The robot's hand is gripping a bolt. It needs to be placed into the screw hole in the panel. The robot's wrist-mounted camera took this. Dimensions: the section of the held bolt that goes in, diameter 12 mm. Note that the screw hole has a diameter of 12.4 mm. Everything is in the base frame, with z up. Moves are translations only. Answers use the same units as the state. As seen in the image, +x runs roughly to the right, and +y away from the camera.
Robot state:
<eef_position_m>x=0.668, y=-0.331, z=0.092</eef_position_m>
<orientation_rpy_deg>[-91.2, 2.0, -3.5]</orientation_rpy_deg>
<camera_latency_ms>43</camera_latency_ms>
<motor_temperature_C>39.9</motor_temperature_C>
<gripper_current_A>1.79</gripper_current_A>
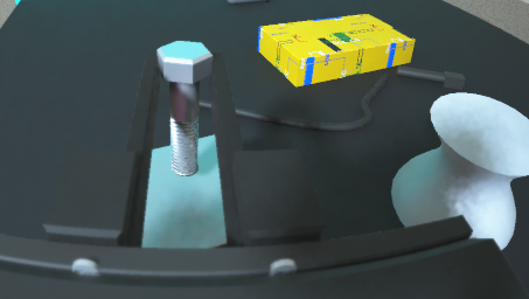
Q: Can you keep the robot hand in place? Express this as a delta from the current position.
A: x=0.000, y=0.000, z=0.000
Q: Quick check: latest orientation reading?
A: [-91.2, 2.0, -3.5]
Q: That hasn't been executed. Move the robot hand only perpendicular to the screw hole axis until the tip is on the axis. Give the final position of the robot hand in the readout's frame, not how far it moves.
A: x=0.669, y=-0.321, z=0.092
